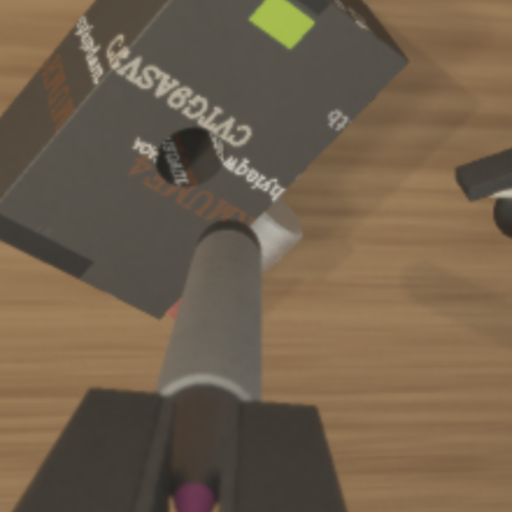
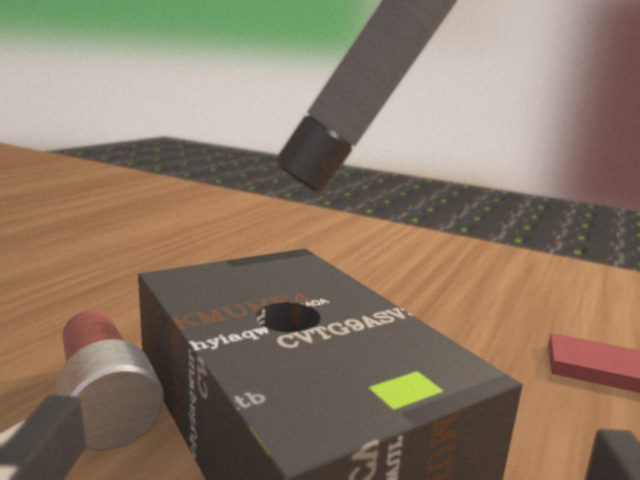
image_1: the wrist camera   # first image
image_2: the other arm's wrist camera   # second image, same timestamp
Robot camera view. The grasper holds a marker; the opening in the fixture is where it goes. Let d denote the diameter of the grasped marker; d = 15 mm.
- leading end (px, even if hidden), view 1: (229,250)
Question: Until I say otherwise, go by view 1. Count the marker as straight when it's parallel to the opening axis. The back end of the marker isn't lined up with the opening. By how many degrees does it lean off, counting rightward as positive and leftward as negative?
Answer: -6°
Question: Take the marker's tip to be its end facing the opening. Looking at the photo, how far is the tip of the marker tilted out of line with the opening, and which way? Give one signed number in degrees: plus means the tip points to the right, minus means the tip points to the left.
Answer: 6°
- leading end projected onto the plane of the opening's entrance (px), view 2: (291,317)
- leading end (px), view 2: (297,178)
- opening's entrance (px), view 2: (288,316)
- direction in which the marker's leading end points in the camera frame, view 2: [-0.57, 0.80, 0.17]
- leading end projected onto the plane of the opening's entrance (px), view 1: (191,154)
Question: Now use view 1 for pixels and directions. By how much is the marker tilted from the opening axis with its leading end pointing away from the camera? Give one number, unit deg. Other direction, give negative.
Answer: +32
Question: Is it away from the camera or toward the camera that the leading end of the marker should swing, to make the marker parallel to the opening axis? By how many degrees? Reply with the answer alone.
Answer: toward, 32°
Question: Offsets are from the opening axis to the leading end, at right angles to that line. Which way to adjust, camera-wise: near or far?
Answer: Far.
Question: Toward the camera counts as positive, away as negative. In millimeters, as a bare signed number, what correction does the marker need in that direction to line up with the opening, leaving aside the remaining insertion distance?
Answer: -1
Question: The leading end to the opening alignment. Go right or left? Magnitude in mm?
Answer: 0 mm
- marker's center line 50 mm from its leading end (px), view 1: (221,303)
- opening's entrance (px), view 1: (190,157)
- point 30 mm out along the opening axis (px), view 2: (292,214)
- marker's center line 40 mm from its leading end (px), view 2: (390,43)
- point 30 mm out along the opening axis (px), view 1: (218,228)
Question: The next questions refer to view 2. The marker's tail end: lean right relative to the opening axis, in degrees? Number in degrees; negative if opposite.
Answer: +32
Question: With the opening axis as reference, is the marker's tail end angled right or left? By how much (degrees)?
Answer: right, 32°
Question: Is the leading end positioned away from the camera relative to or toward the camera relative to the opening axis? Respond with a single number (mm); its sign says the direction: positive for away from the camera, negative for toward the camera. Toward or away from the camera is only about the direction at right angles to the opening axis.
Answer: 0
